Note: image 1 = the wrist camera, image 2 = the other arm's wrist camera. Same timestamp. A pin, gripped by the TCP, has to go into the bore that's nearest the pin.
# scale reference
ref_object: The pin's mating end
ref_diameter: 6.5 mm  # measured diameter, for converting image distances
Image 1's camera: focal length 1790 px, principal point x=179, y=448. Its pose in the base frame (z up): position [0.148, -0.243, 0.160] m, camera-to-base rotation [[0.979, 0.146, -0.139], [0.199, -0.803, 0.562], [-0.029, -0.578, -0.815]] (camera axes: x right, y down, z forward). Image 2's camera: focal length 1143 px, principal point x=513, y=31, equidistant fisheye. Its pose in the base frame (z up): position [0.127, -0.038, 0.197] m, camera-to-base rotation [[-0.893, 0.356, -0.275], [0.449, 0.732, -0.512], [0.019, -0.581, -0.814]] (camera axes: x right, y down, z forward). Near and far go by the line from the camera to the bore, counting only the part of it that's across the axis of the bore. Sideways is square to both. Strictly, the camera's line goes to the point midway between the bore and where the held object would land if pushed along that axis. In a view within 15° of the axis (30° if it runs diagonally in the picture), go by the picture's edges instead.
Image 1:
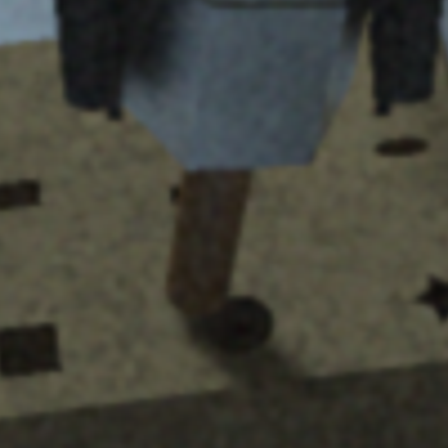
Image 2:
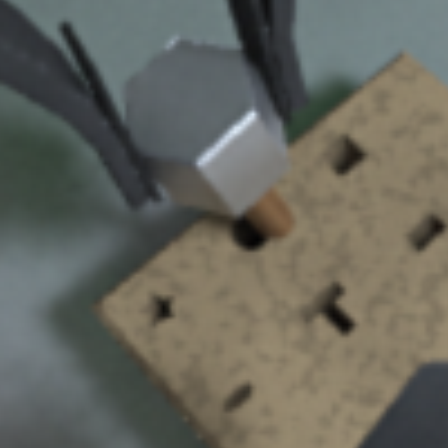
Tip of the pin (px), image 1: x=196, y=290
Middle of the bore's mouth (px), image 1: x=237, y=323
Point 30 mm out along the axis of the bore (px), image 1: x=237, y=102
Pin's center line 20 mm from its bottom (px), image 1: x=221, y=149
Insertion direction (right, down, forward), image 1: [0.03, 0.58, 0.82]
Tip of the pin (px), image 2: x=276, y=222
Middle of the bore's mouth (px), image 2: x=251, y=231
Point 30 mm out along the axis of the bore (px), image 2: x=216, y=144
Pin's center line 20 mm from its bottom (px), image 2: x=241, y=174
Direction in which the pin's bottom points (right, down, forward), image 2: [0.09, 0.51, 0.85]
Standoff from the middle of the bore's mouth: 2 mm
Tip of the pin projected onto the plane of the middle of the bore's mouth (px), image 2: x=278, y=228
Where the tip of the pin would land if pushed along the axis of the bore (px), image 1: x=197, y=305
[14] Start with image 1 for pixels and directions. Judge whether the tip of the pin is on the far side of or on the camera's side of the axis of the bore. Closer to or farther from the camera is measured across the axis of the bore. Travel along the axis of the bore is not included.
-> Far side
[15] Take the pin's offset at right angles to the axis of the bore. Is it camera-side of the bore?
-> No.
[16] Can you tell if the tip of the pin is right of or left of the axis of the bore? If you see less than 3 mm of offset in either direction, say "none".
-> Left
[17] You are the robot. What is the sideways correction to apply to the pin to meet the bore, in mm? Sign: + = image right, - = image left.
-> +4 mm
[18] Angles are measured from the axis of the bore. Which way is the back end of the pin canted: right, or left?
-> It's canted right.
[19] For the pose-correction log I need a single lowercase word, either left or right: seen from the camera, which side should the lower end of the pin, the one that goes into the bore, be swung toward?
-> right
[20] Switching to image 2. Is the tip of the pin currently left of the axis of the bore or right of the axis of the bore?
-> Right
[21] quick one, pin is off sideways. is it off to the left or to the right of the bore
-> to the right
